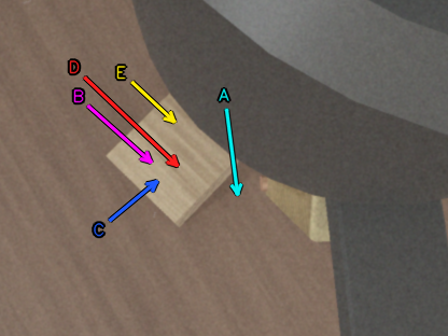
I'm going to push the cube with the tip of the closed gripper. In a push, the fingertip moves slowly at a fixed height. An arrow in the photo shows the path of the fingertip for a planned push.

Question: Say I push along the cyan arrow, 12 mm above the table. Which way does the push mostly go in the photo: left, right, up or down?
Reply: down

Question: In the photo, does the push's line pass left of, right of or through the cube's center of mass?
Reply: Right of it

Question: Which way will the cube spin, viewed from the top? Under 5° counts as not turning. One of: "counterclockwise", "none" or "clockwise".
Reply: clockwise
